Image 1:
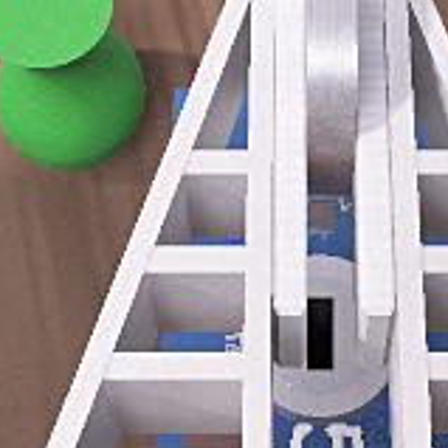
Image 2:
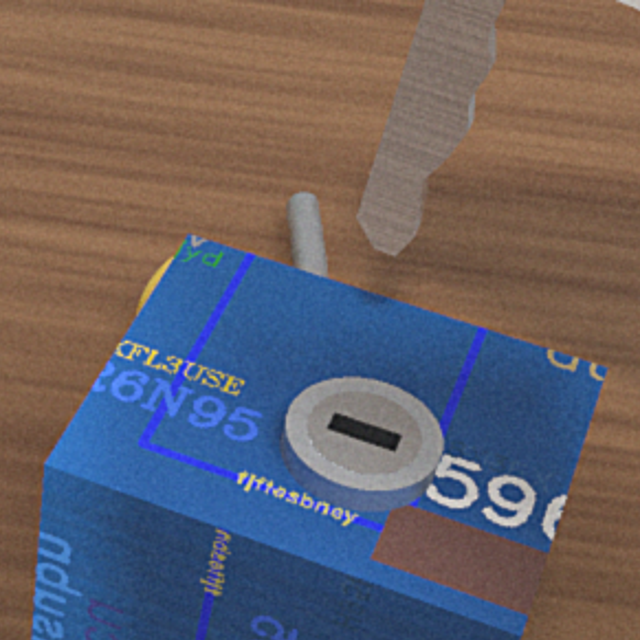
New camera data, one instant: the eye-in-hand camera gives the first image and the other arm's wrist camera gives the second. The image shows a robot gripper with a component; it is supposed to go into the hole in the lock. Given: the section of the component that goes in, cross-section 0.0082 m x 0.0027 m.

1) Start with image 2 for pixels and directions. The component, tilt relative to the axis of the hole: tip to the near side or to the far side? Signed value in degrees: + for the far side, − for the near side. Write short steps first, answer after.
Tip at (388,245)
20 mm back along its center line: (443,84)
If it were straight, that would be at (434,82)
The difference has a component of 0.6 px to the near side
At about 5.68 px/mm, that's 0.6 / 5.68 = 0.1 mm
Its back end leans asin(0.1 / 20) = 0° that way
Answer: 0
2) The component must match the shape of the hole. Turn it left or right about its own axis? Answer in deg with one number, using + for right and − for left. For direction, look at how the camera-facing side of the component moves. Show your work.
Across its tip, its midline runs from (377,241) to (398,249)
Matched to the hole, that would run from (377,241) to (398,249)
So it's rolled about 0°
Answer: 0
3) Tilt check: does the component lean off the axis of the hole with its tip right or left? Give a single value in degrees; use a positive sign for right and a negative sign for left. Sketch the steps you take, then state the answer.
Tip at (388,245)
20 mm back along its center line: (443,84)
If it were straight, that would be at (434,82)
The difference has a component of 9.2 px right
At about 10.27 px/mm, that's 9.2 / 10.27 = 0.9 mm
Its back end leans asin(0.9 / 20) = 3° that way, so its tip points left
Answer: -3
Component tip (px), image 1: (321,221)
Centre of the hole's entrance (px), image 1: (320,333)
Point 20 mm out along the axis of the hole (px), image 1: (322,277)
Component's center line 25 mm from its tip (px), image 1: (324,133)
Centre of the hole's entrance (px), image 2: (364,432)
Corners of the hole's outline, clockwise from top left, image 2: (334,412), (402,435), (395,452), (326,429)
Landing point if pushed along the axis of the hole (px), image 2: (337,424)
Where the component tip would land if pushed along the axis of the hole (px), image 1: (318,304)
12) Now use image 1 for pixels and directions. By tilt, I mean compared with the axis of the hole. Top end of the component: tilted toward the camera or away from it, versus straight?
Toward
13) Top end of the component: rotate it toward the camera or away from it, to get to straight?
Away
